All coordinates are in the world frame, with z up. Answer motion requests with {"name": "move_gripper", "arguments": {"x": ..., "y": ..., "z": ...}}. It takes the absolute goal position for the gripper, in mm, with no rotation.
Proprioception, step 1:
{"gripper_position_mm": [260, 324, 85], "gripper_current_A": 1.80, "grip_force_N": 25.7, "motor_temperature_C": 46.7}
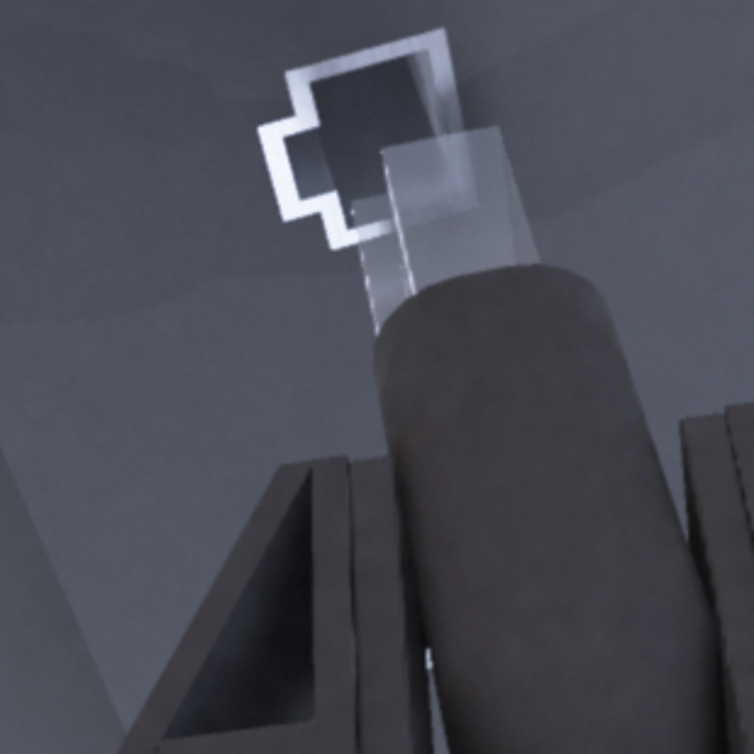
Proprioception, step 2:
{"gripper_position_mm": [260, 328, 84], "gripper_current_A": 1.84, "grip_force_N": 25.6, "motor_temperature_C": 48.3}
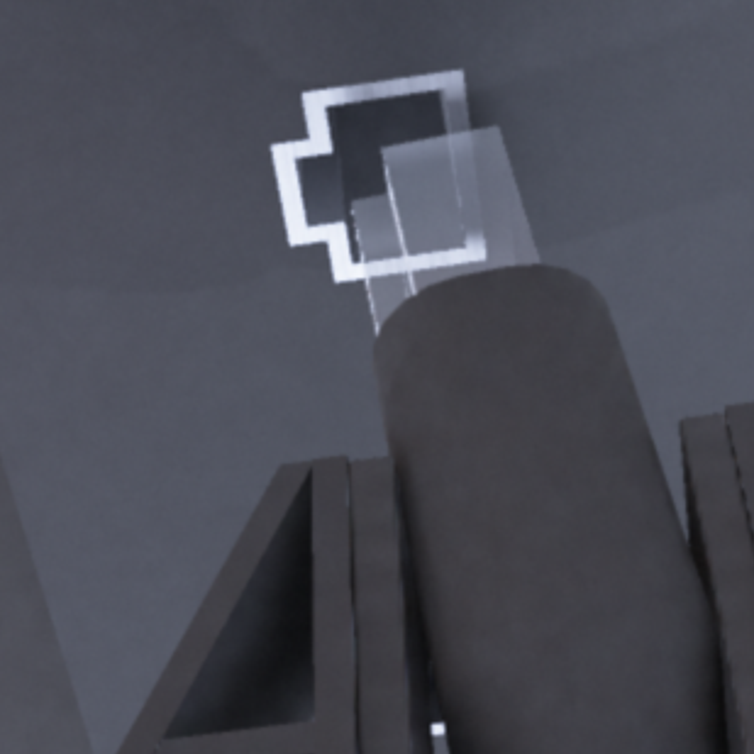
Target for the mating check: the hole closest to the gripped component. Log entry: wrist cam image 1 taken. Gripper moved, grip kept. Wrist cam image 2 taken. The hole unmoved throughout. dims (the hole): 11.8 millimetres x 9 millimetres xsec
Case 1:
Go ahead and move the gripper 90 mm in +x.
{"name": "move_gripper", "arguments": {"x": 350, "y": 328, "z": 84}}
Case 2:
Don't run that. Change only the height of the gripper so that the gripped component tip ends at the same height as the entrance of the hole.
{"name": "move_gripper", "arguments": {"x": 260, "y": 328, "z": 82}}
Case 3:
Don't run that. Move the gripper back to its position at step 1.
{"name": "move_gripper", "arguments": {"x": 260, "y": 324, "z": 85}}
